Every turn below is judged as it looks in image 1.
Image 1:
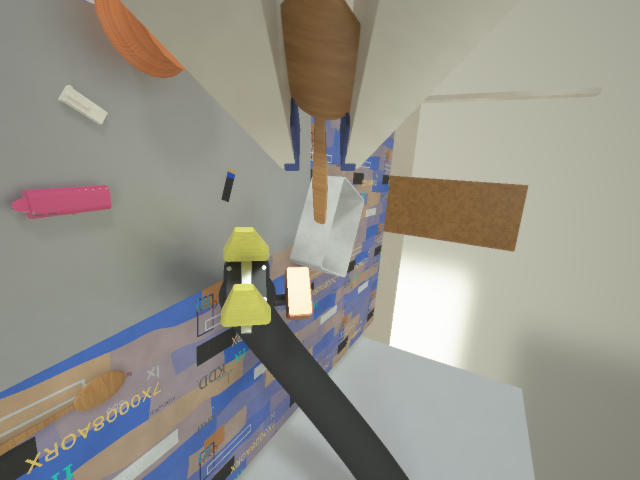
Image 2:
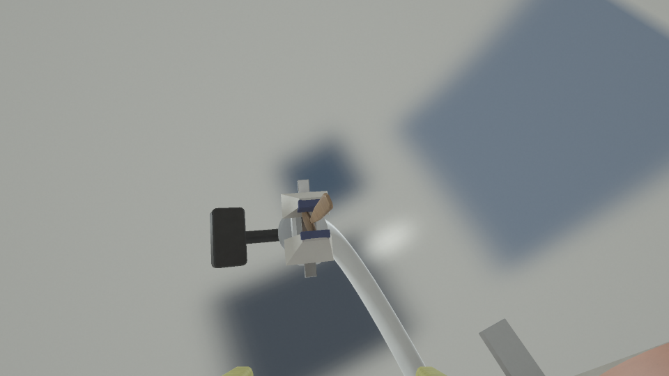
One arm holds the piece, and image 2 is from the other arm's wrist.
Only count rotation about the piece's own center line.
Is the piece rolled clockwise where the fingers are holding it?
yes
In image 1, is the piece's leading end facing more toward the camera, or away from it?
away
